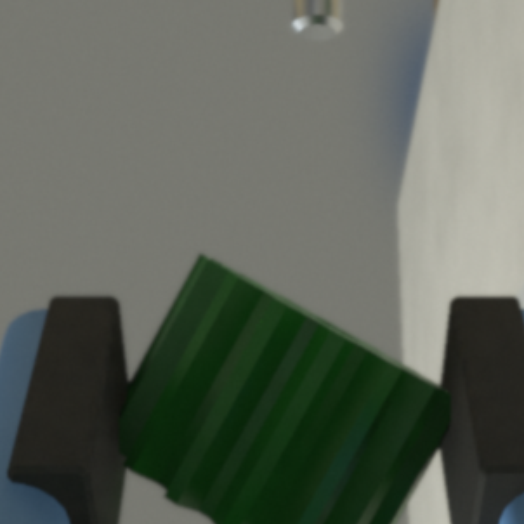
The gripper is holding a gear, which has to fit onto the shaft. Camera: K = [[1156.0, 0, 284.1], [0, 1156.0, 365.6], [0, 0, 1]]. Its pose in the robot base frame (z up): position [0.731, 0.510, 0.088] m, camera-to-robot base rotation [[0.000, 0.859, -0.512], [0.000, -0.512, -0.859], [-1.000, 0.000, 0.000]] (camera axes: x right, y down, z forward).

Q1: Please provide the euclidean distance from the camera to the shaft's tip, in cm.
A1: 12.9 cm
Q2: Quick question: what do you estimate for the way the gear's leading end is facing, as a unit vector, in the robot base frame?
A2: [-0.71, 0.51, -0.49]
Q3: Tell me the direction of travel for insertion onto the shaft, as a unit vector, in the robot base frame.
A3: [-0.93, 0.37, 0.00]
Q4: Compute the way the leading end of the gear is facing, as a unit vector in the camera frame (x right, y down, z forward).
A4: [0.49, -0.87, -0.07]
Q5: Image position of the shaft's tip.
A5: x=317, y=32
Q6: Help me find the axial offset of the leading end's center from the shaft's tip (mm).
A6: 32 mm
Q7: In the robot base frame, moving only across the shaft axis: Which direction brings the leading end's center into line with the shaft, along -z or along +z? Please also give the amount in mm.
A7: +z, 2 mm
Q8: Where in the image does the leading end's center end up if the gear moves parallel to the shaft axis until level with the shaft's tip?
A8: x=331, y=32
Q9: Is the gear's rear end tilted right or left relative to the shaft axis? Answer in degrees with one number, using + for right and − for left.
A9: -30
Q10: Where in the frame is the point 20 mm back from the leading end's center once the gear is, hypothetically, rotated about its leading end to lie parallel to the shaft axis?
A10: x=334, y=523
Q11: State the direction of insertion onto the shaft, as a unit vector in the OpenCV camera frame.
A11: [0.00, -0.99, 0.16]
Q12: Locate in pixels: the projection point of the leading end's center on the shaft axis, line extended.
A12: x=318, y=327
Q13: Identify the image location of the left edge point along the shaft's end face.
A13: x=298, y=33
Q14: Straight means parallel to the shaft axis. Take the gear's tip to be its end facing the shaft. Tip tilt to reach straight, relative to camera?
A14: 12° away from the camera.
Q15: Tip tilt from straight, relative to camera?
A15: 12° toward the camera.
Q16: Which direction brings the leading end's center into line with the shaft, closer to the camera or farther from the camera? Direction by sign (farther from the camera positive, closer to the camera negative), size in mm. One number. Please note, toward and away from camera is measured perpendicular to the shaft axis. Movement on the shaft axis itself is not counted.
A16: 0
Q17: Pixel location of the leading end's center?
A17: x=333, y=327
